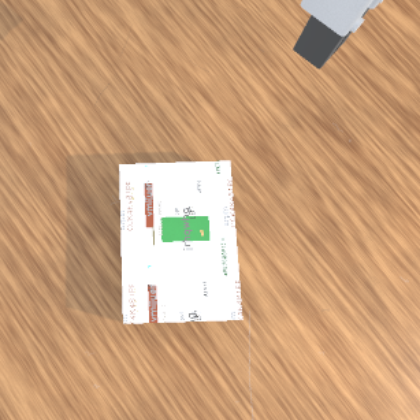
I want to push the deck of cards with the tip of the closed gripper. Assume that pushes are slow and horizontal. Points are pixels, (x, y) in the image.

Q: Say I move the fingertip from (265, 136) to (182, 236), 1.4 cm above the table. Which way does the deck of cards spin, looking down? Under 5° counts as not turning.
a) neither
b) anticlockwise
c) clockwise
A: b
